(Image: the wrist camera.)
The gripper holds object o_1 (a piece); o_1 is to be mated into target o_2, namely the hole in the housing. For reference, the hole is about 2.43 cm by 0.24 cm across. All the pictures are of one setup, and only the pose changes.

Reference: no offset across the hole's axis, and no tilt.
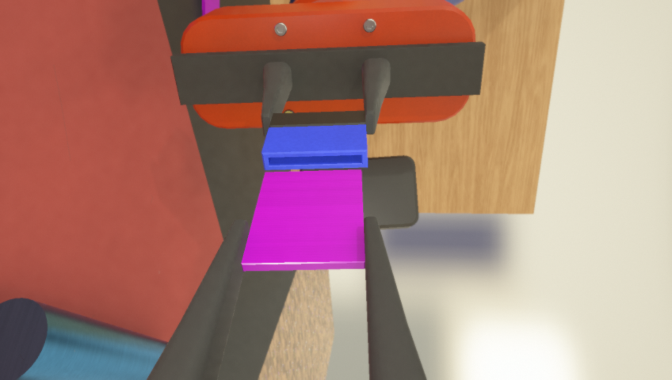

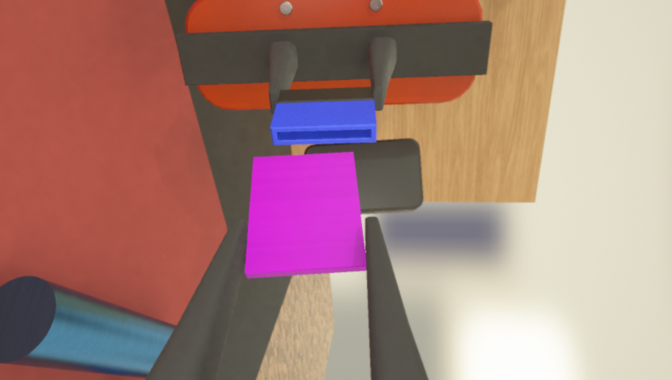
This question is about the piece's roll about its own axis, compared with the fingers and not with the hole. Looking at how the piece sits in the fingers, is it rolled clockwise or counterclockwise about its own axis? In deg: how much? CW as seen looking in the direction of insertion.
clockwise, 2°
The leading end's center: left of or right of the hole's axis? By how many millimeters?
left, 4.3 mm
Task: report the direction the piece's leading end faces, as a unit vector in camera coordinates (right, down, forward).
[-0.06, -0.76, 0.65]

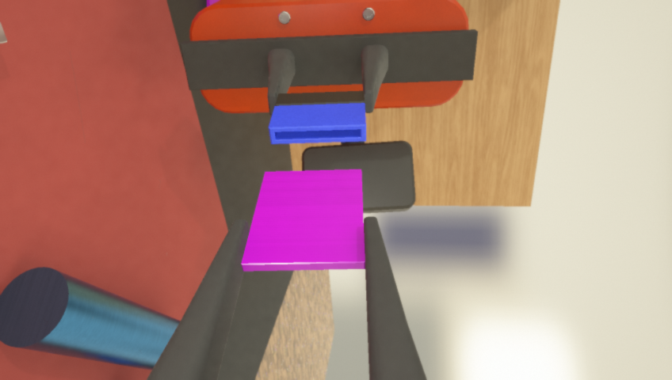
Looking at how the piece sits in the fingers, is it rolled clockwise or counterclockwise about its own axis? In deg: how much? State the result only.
0°
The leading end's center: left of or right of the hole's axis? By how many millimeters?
0.0 mm
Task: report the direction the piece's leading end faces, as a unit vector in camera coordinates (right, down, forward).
[0.02, -0.60, 0.80]

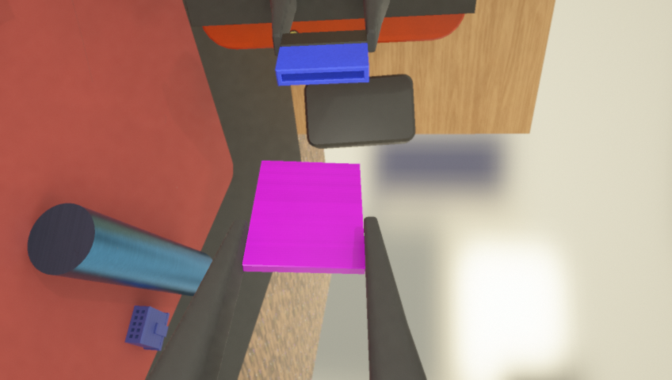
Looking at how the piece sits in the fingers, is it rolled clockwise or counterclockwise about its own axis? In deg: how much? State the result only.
clockwise, 5°
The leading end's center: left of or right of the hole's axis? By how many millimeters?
left, 1.4 mm
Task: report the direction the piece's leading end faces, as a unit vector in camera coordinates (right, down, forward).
[0.00, -0.68, 0.73]

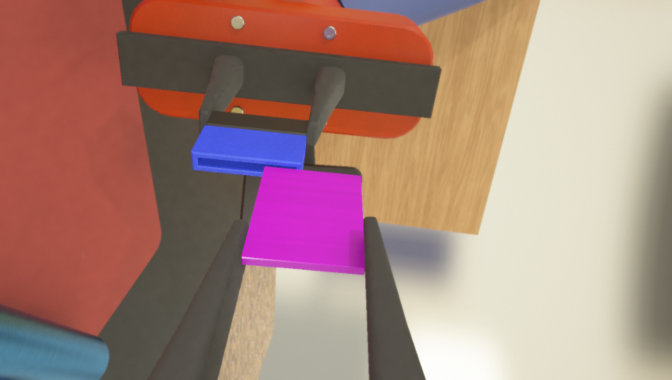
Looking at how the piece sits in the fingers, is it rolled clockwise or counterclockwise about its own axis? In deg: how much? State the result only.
clockwise, 9°
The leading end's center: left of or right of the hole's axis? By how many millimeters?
right, 16.3 mm
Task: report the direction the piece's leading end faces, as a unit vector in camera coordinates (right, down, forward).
[0.02, -0.59, 0.81]

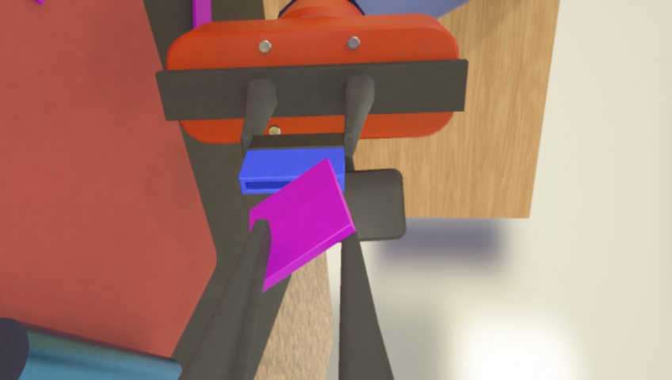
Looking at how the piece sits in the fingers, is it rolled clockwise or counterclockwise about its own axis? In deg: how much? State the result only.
counterclockwise, 31°
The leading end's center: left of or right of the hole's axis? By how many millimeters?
left, 0.3 mm
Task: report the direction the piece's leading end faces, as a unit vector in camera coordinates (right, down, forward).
[-0.16, -0.46, 0.88]

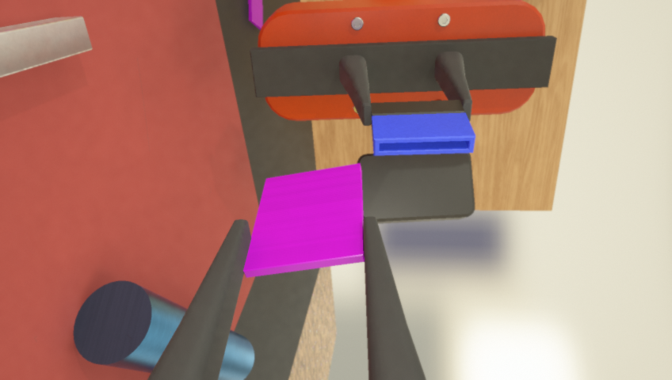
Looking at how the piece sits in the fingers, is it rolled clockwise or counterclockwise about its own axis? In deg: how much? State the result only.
counterclockwise, 9°
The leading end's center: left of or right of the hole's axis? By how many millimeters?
left, 29.2 mm
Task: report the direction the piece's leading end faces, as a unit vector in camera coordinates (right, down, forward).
[0.02, -0.59, 0.81]
